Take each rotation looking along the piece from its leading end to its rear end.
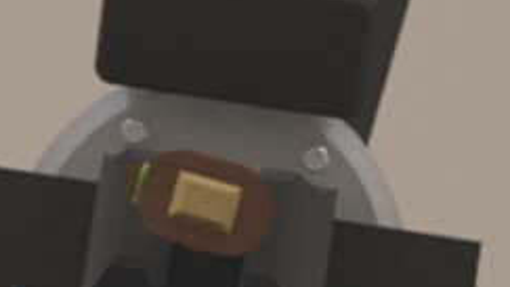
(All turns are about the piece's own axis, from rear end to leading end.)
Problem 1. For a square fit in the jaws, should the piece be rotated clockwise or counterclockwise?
Counterclockwise
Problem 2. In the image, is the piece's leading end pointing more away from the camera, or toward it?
Toward
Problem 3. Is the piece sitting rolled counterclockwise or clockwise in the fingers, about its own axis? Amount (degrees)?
Clockwise, 7.3 degrees
